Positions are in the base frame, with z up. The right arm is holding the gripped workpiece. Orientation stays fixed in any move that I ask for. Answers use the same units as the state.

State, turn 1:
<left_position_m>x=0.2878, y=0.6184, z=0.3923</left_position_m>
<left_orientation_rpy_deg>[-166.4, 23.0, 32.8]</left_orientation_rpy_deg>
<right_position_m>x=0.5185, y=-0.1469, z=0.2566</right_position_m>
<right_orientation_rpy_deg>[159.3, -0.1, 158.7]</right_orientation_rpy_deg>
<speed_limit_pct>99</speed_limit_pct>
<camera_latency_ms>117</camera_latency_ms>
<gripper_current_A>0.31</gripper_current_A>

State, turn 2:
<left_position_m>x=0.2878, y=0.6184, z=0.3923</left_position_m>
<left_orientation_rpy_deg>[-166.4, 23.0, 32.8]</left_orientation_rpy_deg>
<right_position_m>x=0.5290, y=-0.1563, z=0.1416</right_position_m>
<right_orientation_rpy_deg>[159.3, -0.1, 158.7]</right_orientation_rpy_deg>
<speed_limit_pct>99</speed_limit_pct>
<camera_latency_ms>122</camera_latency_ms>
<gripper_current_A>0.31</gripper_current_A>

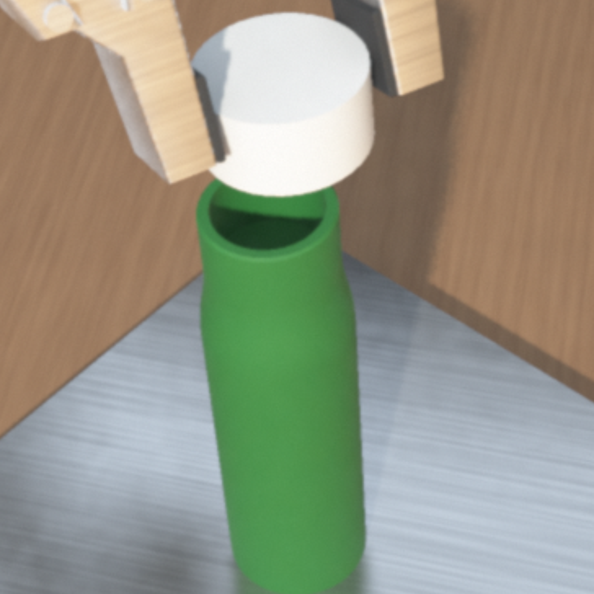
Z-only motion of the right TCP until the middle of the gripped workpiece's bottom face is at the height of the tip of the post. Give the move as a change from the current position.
x=0.0000, y=0.0000, z=-0.0174
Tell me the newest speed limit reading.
99%
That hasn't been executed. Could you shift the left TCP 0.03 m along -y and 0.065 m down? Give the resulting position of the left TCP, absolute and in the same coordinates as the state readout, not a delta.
x=0.2878, y=0.5884, z=0.3273
